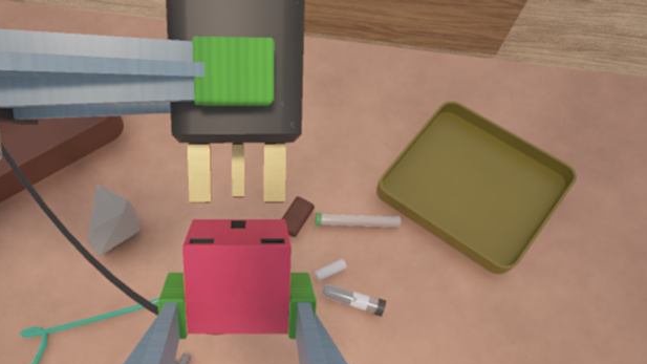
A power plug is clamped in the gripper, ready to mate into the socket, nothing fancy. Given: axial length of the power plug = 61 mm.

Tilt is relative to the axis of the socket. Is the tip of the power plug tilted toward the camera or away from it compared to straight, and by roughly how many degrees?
Toward the camera, 8°
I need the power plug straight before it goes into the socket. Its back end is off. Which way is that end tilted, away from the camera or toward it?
Away from the camera.
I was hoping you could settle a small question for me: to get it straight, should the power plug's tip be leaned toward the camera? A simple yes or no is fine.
No
